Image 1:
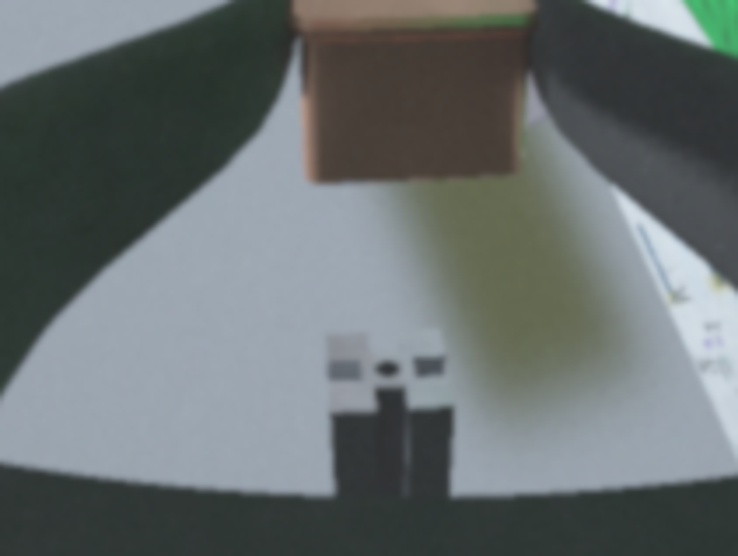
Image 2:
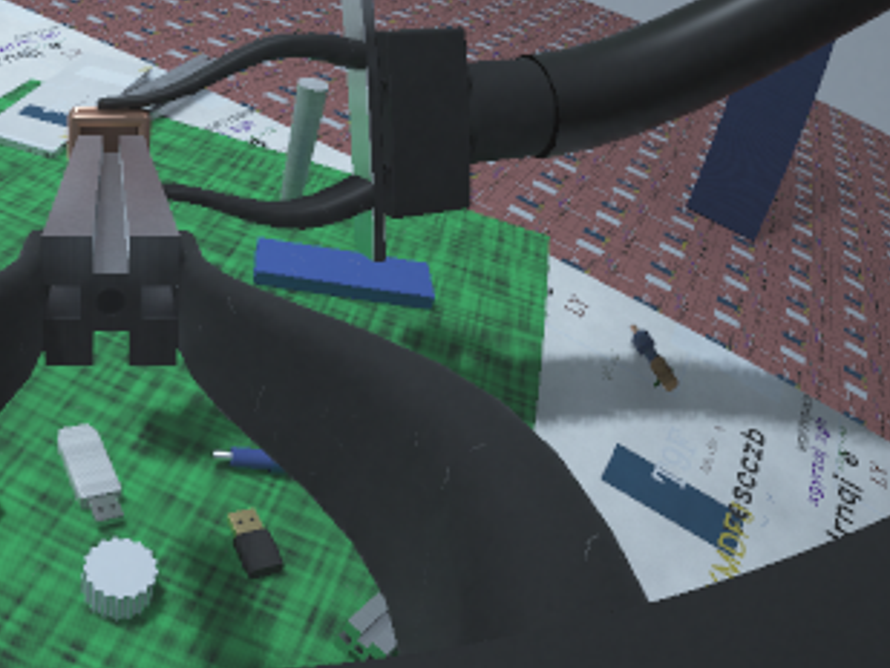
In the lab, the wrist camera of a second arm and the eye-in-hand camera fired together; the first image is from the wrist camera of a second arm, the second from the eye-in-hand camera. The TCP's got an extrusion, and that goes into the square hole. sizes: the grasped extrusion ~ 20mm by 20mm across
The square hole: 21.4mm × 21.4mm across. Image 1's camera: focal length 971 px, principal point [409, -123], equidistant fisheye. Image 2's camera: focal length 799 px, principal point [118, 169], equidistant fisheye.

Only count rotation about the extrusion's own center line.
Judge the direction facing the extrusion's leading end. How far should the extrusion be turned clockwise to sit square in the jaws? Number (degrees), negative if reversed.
0
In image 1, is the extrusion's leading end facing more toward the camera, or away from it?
toward
